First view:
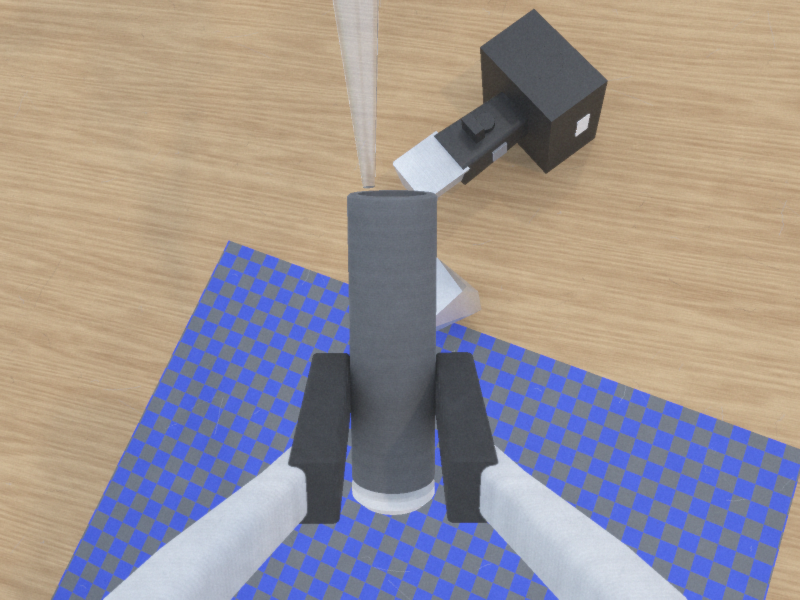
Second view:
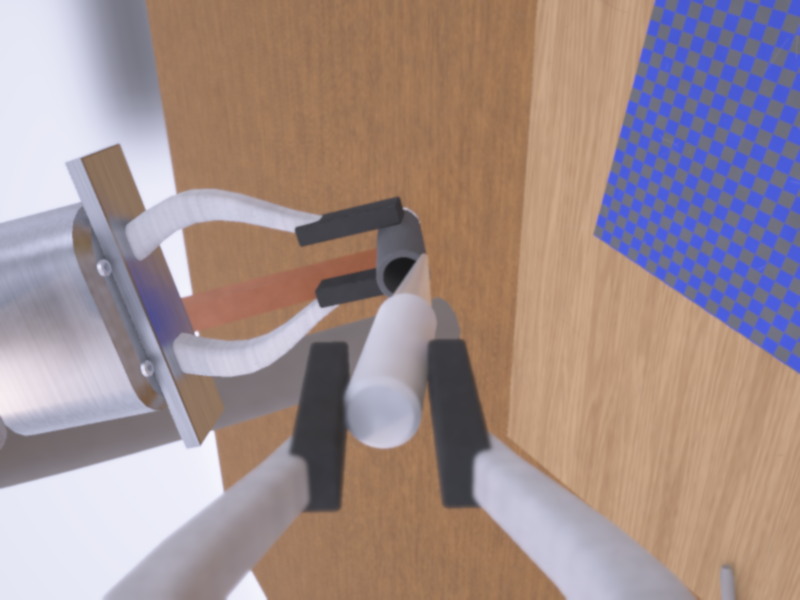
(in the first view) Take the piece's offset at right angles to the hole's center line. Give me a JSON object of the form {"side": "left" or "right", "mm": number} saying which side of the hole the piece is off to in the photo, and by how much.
{"side": "left", "mm": 4}

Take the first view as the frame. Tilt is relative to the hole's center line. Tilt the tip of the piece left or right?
Left

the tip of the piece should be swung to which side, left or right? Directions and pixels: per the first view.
left

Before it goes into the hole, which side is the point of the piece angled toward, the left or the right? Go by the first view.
It's angled toward the right.

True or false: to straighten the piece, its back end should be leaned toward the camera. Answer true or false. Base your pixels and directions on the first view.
false

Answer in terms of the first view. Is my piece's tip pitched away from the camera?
Yes.

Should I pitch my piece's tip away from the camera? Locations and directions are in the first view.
No.

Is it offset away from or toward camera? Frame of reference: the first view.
Away

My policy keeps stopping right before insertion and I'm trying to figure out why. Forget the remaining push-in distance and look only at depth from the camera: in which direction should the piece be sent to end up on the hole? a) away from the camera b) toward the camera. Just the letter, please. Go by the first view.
b

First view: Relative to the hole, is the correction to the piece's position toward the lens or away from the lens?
Toward the lens
